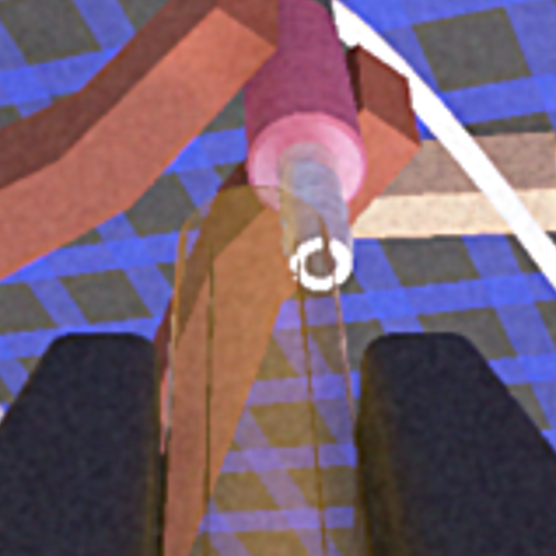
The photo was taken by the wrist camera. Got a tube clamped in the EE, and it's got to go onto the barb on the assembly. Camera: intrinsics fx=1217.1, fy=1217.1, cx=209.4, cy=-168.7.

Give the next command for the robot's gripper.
Shift the tube 5.2 mm right and 9.6 mm farther from the camera. Then push it straight on.
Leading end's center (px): [254, 250]
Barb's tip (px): [320, 264]
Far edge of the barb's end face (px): [323, 288]
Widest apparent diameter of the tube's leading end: 156 px
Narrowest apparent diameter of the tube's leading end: 133 px
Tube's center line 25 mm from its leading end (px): [264, 524]
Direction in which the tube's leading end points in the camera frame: [0.01, -0.29, 0.96]
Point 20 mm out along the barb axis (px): [345, 441]
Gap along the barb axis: 10.6 mm
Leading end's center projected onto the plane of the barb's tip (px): [250, 173]
